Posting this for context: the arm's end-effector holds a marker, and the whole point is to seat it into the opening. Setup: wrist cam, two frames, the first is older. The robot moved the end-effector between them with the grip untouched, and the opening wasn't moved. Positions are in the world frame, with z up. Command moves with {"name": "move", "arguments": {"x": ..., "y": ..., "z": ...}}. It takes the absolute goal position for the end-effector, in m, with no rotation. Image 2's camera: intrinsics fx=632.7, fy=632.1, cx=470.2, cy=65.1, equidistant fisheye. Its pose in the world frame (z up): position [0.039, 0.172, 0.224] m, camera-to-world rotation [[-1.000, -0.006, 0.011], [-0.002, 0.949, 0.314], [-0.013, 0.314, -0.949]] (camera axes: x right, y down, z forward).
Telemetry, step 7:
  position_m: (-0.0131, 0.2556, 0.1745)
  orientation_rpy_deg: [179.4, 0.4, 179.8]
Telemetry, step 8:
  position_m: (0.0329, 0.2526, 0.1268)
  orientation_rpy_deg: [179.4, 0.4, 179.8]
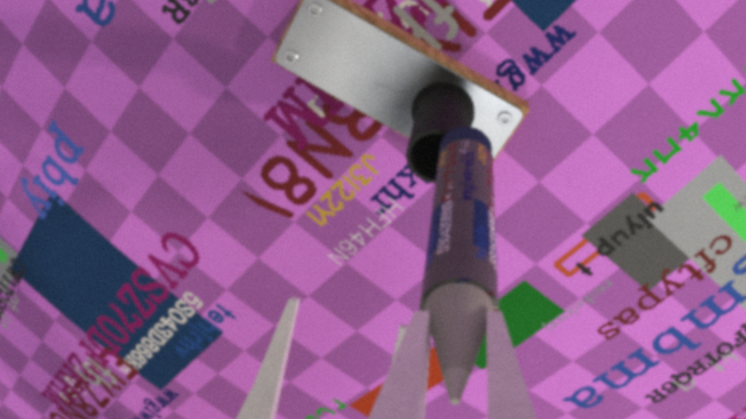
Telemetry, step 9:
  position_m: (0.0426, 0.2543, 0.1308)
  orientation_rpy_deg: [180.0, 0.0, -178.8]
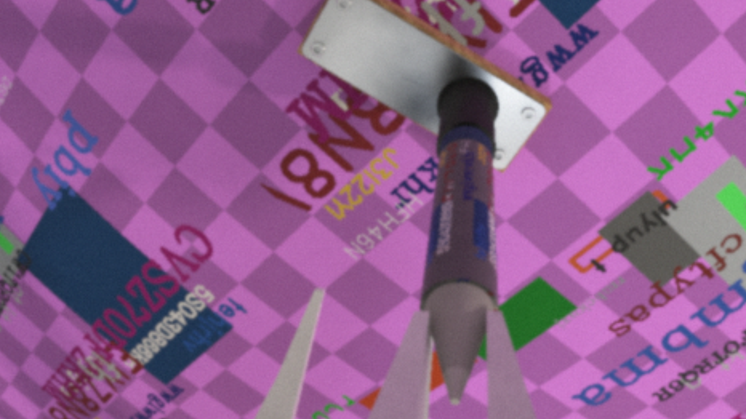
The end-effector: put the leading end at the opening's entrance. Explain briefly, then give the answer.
Now at (0.0426, 0.2543, 0.1308)
Move by (0.0002, 0.0040, -0.0078)
x: 0.0426 + 0.0002 = 0.0428
y: 0.2543 + 0.0040 = 0.2583
z: 0.1308 - 0.0078 = 0.1230
So: {"name": "move", "arguments": {"x": 0.0428, "y": 0.2583, "z": 0.1230}}
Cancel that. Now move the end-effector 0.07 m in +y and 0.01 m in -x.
{"name": "move", "arguments": {"x": 0.0326, "y": 0.3243, "z": 0.1308}}
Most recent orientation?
[180.0, 0.0, -178.8]
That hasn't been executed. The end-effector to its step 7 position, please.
{"name": "move", "arguments": {"x": -0.0131, "y": 0.2556, "z": 0.1745}}
